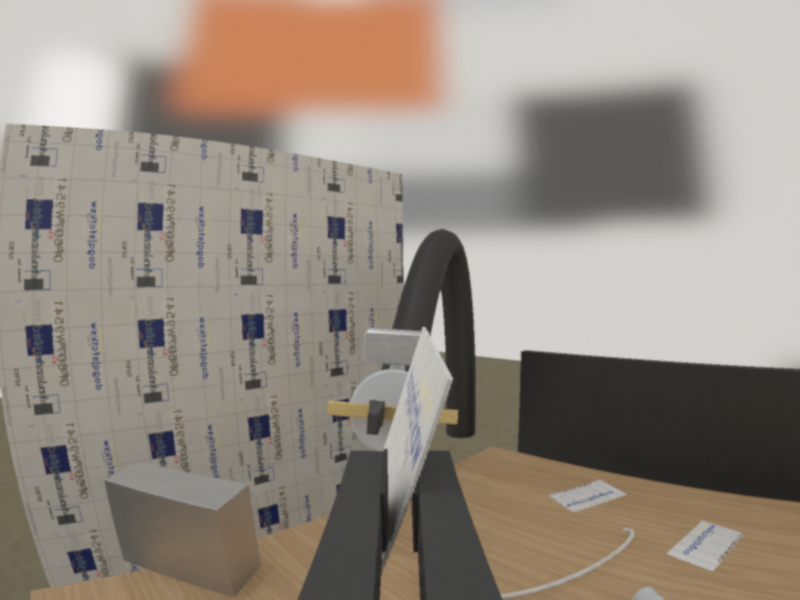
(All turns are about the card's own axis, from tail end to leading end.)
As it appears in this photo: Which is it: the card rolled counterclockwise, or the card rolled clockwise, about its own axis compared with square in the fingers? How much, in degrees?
Clockwise, 17°
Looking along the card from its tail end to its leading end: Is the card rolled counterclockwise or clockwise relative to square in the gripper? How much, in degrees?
Clockwise, 17°
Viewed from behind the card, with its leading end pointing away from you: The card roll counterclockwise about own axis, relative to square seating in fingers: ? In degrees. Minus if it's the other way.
-17
